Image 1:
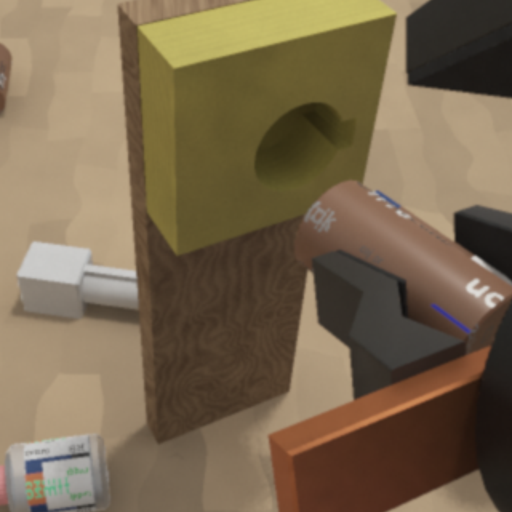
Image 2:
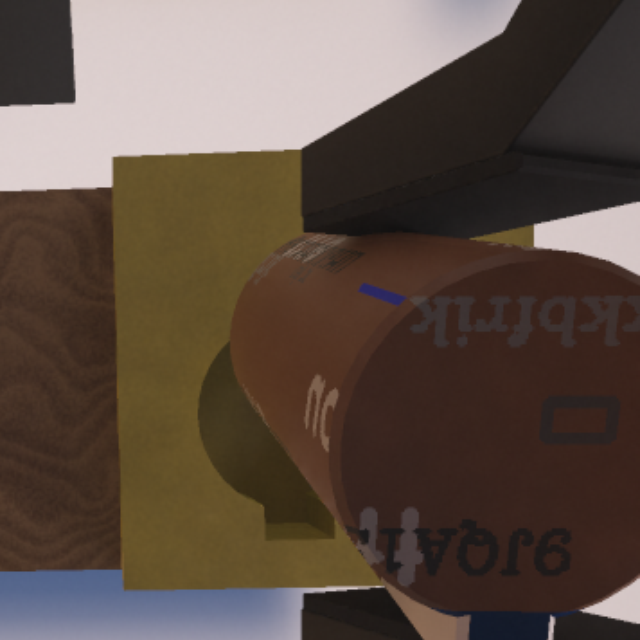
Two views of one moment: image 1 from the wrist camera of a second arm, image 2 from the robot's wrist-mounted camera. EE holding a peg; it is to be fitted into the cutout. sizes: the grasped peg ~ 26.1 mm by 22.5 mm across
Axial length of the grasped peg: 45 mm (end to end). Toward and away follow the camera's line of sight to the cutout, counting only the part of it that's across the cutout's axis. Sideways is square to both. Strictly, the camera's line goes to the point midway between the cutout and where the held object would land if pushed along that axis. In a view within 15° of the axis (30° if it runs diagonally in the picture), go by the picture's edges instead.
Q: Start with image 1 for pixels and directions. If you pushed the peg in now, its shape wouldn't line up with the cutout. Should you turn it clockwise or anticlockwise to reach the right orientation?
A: Turn it anticlockwise.

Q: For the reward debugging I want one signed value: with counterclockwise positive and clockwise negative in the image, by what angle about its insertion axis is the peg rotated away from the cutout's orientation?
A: -1.5°

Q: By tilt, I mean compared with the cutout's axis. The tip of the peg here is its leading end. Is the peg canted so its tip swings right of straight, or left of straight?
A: Left
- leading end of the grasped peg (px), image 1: (328, 222)
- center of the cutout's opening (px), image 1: (299, 148)
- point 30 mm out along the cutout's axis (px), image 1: (366, 219)
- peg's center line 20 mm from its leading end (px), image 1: (394, 271)
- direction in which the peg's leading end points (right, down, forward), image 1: [-0.63, -0.58, 0.52]
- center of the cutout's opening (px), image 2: (296, 413)
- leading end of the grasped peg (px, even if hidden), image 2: (338, 336)
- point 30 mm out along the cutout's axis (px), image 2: (355, 414)
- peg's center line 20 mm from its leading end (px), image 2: (397, 371)
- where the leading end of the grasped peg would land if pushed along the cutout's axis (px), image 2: (290, 351)
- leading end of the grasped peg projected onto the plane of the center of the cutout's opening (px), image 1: (271, 158)

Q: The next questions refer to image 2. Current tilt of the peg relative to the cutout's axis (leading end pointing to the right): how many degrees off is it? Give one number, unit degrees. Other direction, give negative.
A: -0.6

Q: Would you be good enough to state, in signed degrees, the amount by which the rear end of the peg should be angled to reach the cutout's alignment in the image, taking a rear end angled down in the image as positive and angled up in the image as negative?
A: -12.3°
